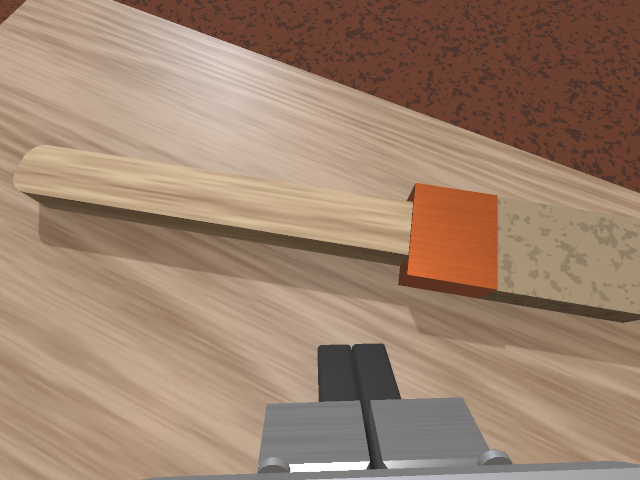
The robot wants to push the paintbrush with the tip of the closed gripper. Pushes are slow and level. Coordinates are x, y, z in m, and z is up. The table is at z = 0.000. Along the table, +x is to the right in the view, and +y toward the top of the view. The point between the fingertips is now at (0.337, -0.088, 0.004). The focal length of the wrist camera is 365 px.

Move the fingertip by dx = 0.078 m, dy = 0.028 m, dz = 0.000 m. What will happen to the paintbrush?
It slides, and turns counterclockwise by about 10° (seen from above).

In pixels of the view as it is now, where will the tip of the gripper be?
(590, 265)

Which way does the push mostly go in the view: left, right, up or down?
right
